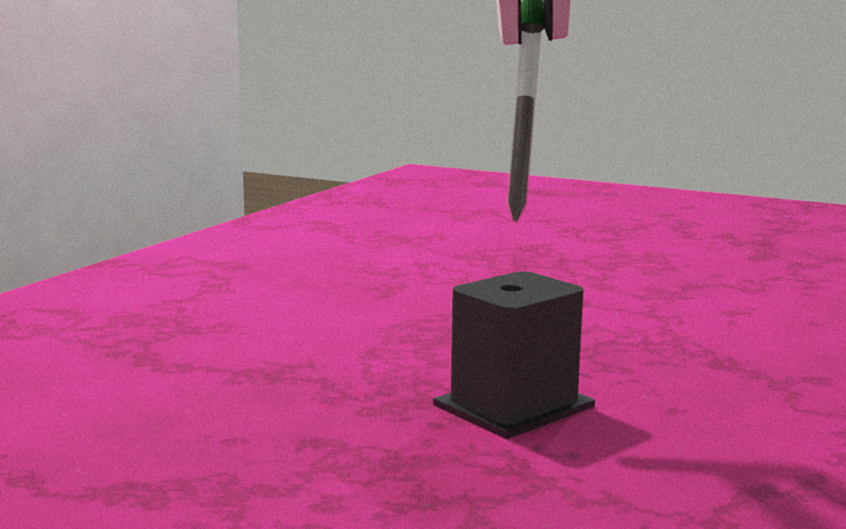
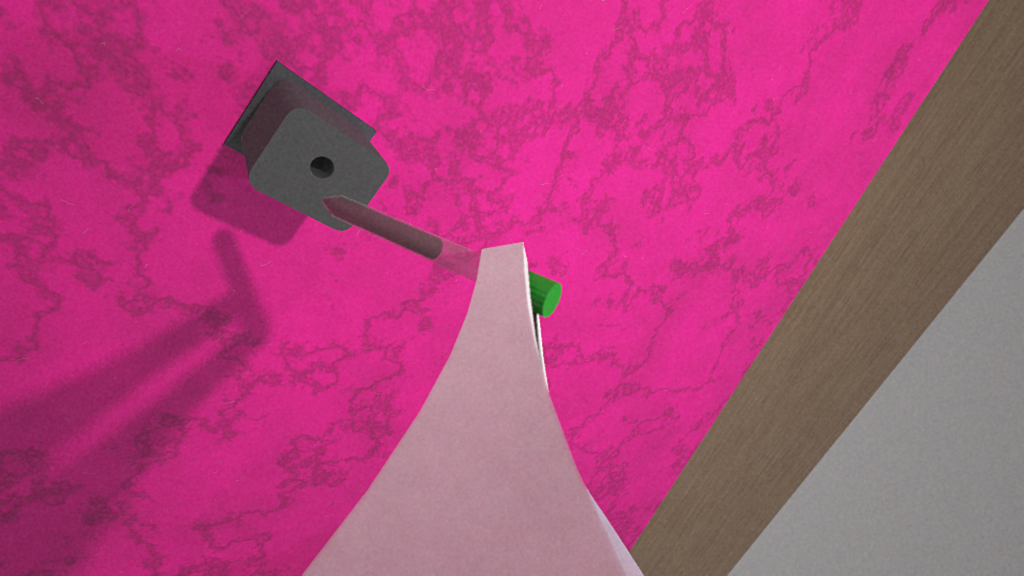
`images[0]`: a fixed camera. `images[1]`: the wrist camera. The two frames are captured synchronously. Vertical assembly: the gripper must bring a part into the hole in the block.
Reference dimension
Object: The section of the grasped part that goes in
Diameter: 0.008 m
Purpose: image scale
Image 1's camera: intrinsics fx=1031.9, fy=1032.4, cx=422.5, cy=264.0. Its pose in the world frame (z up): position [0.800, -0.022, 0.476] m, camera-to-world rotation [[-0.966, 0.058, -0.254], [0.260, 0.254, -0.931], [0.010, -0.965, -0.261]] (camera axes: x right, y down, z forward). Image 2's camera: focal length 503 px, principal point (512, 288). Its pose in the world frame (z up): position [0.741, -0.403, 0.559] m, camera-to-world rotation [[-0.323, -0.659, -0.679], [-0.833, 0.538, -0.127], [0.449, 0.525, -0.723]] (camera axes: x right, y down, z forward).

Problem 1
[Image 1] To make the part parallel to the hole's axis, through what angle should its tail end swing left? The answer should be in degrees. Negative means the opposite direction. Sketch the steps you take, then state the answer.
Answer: Leading end at (515, 222)
50 mm back along its center line: (525, 101)
If it were straight, that would be at (519, 91)
The difference has a component of 6.1 px right
At about 2.61 px/mm, that's 6.1 / 2.61 = 2.3 mm
Its tail end leans asin(2.3 / 50) = 3° that way, so its leading end points left
Final answer: 3
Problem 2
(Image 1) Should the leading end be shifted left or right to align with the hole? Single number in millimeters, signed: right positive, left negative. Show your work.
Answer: Leading end at (515, 222), hole at (511, 287)
Gap along the axis ≈ 27.6 mm
Pushed straight in, it lands at (513, 291)
Its miss has a component of 1.6 px right
Scale that way ≈ 2.54 px/mm
Offset = 1.6 / 2.54 = 0.6 mm
Final answer: -0.6
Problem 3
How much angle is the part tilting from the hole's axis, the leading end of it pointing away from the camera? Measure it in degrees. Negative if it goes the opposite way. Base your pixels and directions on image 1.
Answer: -29
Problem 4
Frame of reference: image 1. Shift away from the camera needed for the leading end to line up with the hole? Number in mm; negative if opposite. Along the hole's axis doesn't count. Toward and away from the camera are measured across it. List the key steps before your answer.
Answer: Image 1: leading end at (515, 222), hole at (511, 287)
Image 2: leading end at (324, 200), hole at (322, 167)
Let g be the gap along the axis, d the offset away from image 1's camera, and s the offset to the right in image 1
s ≈ 0.6 mm
In image 1 it looks 25.3 mm out along the axis: 0.96 g + 0.28 d = 25.3
In image 2 it looks -4.3 mm across the axis (right is positive): 0.98 d - 0.21 s = -4.3
Solving: g = 27.6 mm, d = -4.3 mm
Final answer: 4.3
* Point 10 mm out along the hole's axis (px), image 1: (512, 263)
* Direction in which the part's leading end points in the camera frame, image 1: [-0.10, 0.97, -0.23]
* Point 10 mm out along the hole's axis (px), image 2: (326, 177)
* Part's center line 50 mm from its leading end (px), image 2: (432, 247)
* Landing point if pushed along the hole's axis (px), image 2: (311, 171)
